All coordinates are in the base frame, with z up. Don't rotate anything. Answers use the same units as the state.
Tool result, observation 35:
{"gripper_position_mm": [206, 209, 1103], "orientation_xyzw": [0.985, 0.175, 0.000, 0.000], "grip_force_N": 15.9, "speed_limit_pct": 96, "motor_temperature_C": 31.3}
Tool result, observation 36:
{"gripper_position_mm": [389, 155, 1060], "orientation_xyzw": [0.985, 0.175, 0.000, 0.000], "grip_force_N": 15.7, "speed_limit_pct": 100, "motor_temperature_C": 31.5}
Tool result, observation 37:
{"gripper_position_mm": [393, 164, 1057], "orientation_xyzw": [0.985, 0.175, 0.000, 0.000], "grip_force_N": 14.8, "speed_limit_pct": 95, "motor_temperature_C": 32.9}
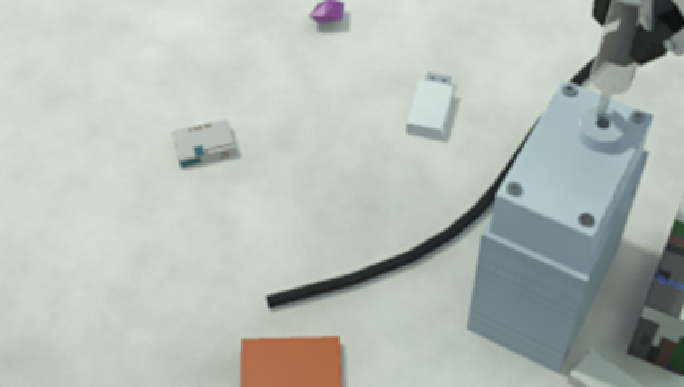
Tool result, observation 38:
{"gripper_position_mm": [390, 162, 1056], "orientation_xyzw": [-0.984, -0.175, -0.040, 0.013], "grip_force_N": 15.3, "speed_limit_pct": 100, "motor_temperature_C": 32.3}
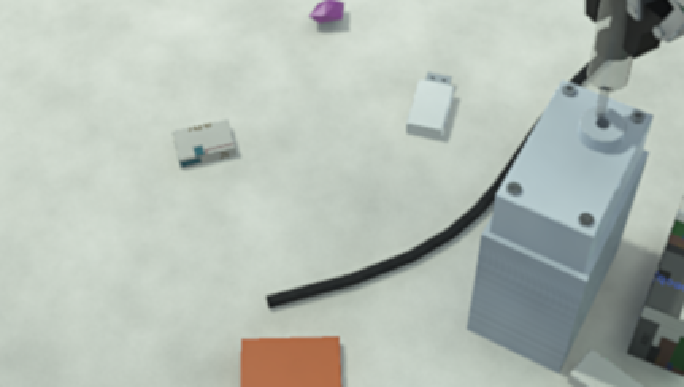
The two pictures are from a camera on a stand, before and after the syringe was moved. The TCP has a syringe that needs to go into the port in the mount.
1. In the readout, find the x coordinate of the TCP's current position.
390
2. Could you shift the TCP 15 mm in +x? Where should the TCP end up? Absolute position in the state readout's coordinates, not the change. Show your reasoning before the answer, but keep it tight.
Now at [390, 162, 1056]
Move by [15, 0, 0]
x: 390 + 15 = 405
y: 162 + 0 = 162
z: 1056 + 0 = 1056
=> [405, 162, 1056]
